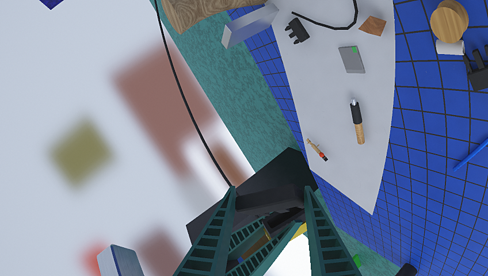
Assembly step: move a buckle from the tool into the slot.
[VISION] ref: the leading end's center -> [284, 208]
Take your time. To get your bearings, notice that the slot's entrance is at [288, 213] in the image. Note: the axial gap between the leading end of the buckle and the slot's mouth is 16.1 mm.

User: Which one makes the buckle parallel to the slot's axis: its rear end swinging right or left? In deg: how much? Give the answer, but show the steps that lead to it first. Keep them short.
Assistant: Leading end at [284, 208]
30 mm back along its center line: [267, 200]
If it were straight, that would be at [281, 187]
The difference has a component of 15.0 px left
At about 1.8 px/mm, that's 15.0 / 1.8 = 8.3 mm
Its rear end leans asin(8.3 / 30) = 16° that way, so its leading end points right
Answer: right, 16°

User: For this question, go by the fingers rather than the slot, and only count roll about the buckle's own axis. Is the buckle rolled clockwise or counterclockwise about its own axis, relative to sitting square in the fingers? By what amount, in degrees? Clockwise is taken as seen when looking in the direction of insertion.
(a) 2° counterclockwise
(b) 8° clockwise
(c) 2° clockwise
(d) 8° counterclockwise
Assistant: d

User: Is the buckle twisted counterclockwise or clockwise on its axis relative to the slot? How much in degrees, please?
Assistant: clockwise, 26°

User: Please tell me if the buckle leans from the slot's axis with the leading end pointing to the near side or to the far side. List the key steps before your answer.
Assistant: Leading end at [284, 208]
30 mm back along its center line: [267, 200]
If it were straight, that would be at [281, 187]
The difference has a component of 9.3 px to the near side
At about 1.58 px/mm, that's 9.3 / 1.58 = 5.9 mm
Its rear end leans asin(5.9 / 30) = 11° that way, so its leading end points to the far side
Answer: far side
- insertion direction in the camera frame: [0.21, 0.67, 0.71]
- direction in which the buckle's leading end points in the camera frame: [0.45, 0.44, 0.77]
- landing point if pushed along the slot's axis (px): [286, 216]
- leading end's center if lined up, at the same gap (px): [287, 204]
